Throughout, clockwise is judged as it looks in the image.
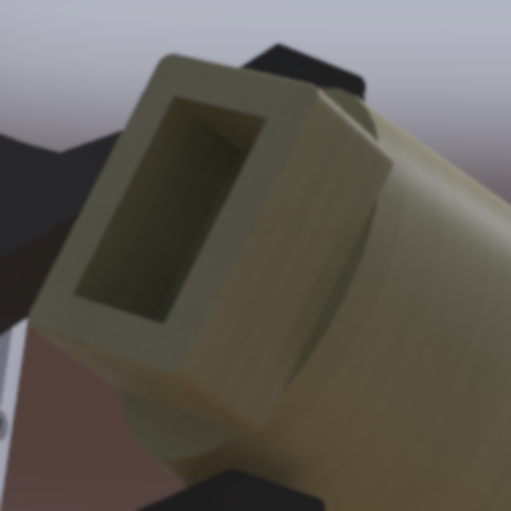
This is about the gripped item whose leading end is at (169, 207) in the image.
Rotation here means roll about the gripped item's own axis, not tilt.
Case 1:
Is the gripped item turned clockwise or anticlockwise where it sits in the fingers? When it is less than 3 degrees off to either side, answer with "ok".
Clockwise

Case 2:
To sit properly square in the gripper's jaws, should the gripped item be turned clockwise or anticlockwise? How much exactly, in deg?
Anticlockwise, 23.2 degrees
